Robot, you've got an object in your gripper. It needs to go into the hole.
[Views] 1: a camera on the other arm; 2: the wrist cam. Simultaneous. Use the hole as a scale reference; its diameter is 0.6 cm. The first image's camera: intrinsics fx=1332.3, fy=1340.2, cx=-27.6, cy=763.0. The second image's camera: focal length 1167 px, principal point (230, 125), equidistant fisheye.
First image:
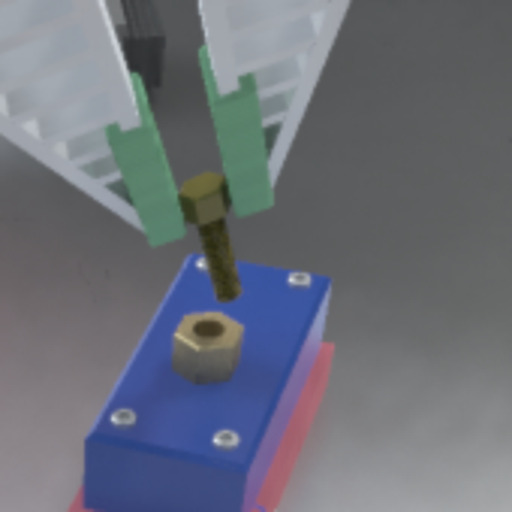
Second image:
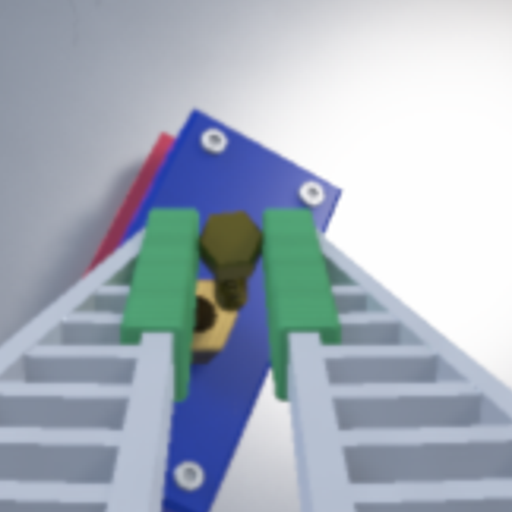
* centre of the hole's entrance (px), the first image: (209, 329)
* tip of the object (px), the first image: (229, 295)
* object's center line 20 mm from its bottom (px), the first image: (203, 193)
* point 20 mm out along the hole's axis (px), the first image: (220, 224)
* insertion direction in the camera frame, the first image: [0.04, 0.63, 0.77]
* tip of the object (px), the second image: (230, 297)
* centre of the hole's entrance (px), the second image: (198, 313)
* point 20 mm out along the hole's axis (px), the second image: (241, 267)
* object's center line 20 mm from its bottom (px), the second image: (230, 242)
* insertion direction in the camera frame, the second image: [-0.31, 0.45, 0.83]
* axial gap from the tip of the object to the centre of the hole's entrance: 6 mm
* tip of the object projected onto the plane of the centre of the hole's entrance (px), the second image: (218, 310)
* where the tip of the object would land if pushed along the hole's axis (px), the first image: (225, 325)
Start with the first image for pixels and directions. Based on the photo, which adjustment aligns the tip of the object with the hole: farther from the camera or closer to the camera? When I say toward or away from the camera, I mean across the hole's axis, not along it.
closer
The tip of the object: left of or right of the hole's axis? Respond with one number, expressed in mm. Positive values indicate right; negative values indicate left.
3
